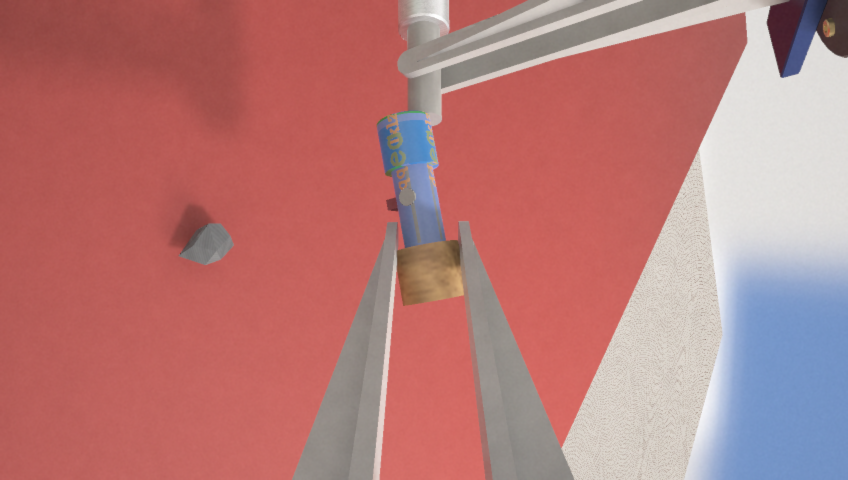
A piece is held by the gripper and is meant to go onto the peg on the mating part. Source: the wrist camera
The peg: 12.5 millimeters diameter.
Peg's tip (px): (424, 119)
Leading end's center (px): (402, 120)
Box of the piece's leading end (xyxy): [376, 110, 429, 130]
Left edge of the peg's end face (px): (407, 119)
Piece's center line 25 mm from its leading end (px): (415, 189)
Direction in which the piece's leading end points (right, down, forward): [-0.18, -0.98, 0.10]
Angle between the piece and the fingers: 55°
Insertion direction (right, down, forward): [-0.01, -0.98, 0.21]
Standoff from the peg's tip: 2.0 mm
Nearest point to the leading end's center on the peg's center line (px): (424, 124)
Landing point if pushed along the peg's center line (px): (402, 115)
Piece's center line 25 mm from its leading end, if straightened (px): (403, 188)
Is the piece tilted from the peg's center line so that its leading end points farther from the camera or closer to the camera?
Closer
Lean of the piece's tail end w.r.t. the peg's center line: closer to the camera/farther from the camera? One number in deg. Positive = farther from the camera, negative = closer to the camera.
+6
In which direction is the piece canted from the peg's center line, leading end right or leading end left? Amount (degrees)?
10° left
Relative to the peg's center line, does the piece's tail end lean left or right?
Right
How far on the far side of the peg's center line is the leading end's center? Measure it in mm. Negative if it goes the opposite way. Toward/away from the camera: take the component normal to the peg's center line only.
-3.4
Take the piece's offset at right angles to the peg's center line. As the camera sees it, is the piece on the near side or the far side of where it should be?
the near side
